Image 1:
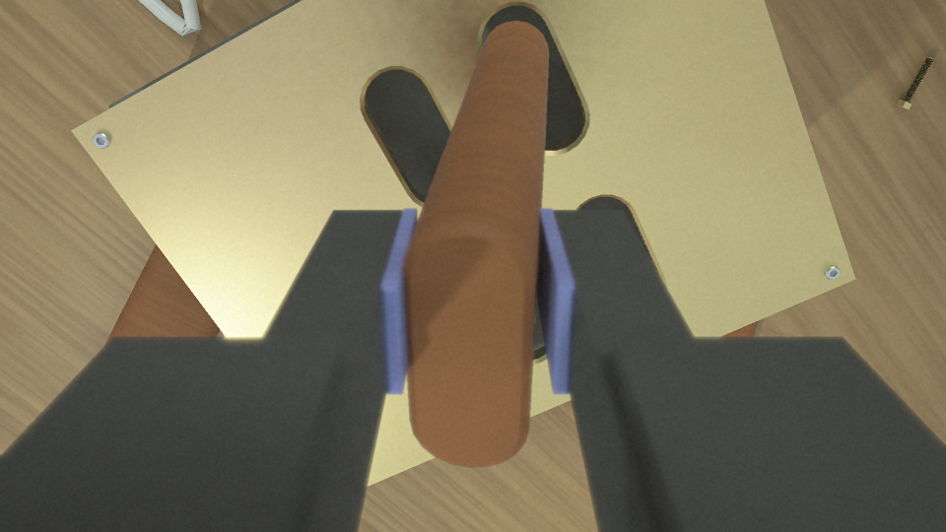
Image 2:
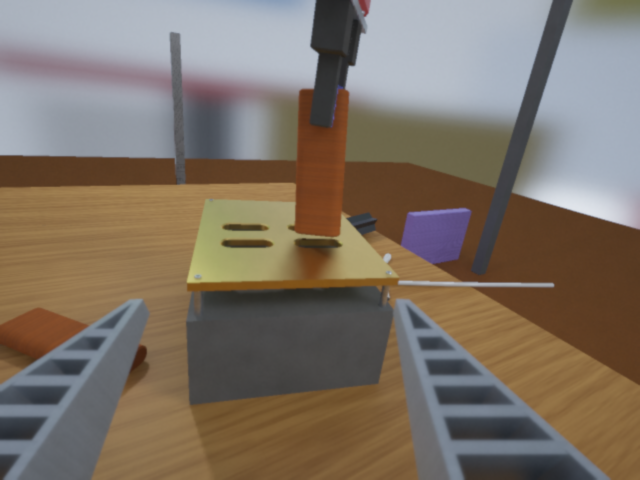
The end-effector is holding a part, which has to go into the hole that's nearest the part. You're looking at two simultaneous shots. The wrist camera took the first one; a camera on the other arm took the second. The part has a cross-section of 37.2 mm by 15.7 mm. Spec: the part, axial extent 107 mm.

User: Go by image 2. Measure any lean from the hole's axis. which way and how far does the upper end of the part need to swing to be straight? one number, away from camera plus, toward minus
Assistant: -7°
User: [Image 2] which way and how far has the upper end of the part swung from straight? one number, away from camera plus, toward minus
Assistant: +7°
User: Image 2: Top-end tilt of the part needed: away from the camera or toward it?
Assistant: The top end needs tilting 7° toward the camera.
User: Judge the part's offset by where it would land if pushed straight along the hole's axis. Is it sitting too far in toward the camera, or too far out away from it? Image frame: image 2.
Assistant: Too far out away from it
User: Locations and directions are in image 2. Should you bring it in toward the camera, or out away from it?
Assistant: In toward the camera
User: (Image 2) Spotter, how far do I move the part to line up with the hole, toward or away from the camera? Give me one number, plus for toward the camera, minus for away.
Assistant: +5.7 mm
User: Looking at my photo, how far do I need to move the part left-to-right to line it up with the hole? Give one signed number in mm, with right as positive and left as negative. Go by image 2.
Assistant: +1.8 mm
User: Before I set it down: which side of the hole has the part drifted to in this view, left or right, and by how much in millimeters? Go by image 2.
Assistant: Left, 1.8 millimeters
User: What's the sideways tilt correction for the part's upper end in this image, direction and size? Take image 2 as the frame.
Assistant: Right, 4°
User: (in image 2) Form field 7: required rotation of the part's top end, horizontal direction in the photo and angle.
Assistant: Right, 4°
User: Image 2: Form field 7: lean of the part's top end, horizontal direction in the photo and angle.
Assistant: Left, 4°
